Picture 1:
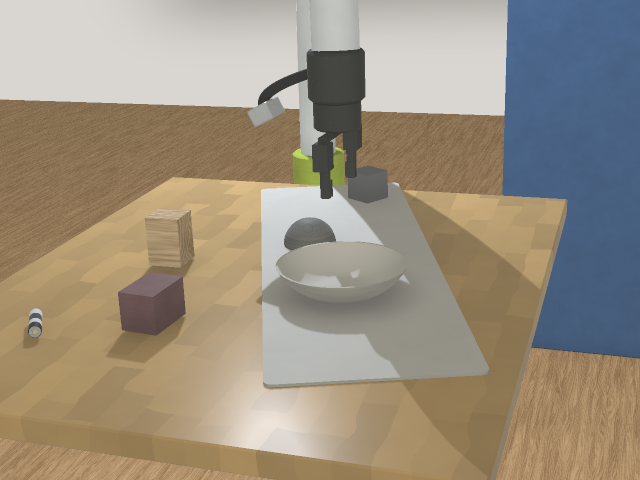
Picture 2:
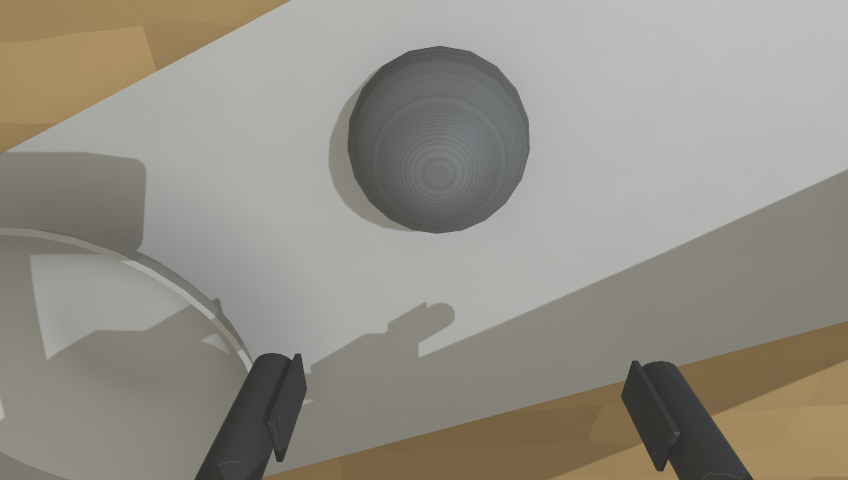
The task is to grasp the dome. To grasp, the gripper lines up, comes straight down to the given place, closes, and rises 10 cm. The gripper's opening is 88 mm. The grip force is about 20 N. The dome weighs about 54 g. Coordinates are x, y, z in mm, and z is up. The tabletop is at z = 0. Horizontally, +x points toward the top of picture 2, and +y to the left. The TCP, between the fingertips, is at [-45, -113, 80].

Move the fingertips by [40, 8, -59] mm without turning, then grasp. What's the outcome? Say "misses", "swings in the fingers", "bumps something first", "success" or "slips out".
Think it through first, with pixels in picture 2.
Open fingertips: [312, 163] and [562, 166]
Their height above the table: 21 mm
Way in: clear.
The fingers overlap it by 14 mm from their tips.
They meet a corner or a slope.
That's too steep for friction to hold.
Answer: slips out

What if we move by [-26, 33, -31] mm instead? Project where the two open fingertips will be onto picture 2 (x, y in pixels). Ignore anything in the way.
[246, 360] and [484, 365]

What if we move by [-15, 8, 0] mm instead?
[283, 407] and [586, 414]

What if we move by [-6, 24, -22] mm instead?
[252, 334] and [520, 340]
